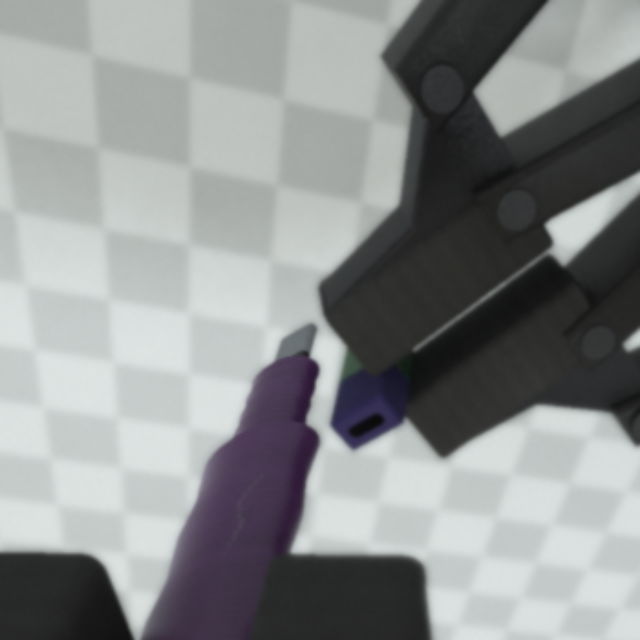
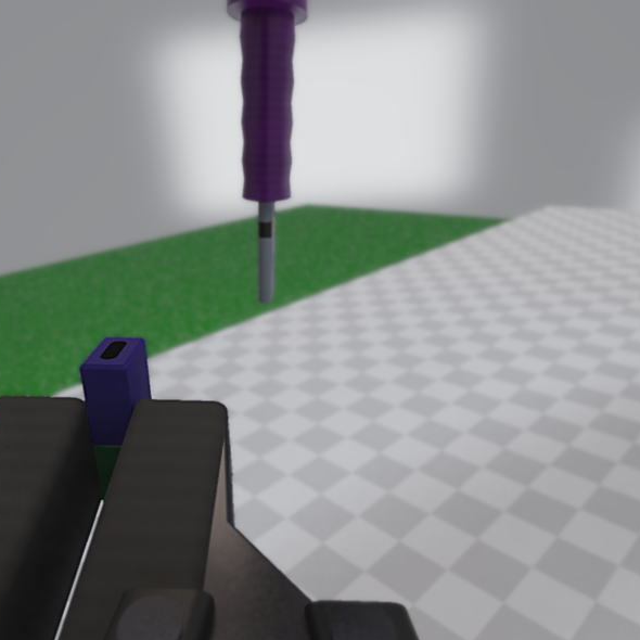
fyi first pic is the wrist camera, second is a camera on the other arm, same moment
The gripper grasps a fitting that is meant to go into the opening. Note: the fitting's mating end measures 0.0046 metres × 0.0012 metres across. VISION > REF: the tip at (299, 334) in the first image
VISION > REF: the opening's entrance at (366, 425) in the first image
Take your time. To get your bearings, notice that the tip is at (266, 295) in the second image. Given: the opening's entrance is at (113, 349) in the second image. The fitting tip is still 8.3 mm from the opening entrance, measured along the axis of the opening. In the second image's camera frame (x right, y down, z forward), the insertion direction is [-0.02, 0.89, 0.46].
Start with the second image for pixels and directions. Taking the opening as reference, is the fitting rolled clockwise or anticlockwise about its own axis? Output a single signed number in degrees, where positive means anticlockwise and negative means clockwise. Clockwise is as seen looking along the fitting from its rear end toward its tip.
-3
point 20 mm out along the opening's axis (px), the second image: (85, 151)
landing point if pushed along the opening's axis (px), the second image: (265, 375)
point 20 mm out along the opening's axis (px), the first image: (348, 532)
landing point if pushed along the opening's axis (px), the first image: (310, 296)
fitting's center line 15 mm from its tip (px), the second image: (267, 115)
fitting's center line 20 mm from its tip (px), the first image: (264, 448)
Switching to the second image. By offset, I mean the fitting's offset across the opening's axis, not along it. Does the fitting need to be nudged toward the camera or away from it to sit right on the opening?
Away from it
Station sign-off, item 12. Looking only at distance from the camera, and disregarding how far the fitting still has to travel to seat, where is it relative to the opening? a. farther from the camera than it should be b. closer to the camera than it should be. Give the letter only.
b
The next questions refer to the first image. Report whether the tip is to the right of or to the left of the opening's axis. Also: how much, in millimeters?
10 mm left
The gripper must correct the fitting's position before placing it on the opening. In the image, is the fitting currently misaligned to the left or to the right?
To the left
